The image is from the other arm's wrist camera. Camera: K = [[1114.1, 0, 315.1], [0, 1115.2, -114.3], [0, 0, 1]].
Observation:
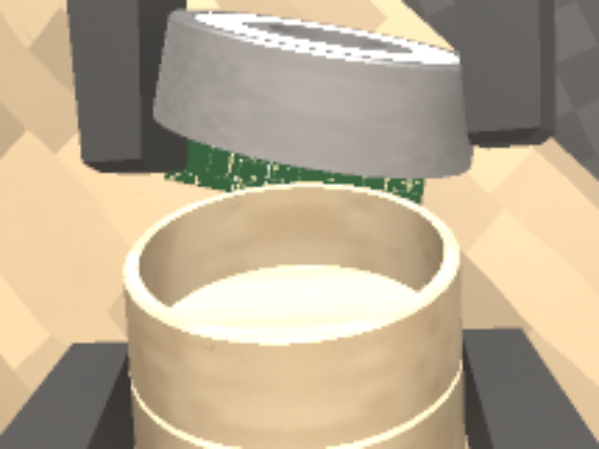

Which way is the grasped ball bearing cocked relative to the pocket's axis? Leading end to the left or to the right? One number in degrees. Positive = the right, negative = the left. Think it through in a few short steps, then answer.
Leading end at [311, 135]
10 mm back along its center line: [327, 38]
If it were straight, that would be at [307, 40]
The difference has a component of 20.3 px to the right
At about 9.84 px/mm, that's 20.3 / 9.84 = 2.1 mm
Its rear end leans asin(2.1 / 10) = 12° that way, so its leading end points to the left
So: -12

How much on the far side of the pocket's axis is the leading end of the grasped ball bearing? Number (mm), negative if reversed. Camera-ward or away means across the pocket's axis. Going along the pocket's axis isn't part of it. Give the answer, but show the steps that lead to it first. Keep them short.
Leading end at [311, 135], pocket at [291, 249]
Gap along the axis ≈ 14.7 mm
Pushed straight in, it lands at [317, 270]
Its miss has a component of 23.1 px nearer to the camera
Scale that way ≈ 4.43 px/mm
Offset = 23.1 / 4.43 = 5.2 mm
So: -5.2

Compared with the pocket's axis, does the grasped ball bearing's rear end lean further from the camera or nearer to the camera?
further

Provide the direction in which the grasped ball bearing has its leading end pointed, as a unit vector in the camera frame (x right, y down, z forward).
[-0.16, 0.99, -0.04]

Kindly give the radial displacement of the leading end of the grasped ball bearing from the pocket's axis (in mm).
5.8
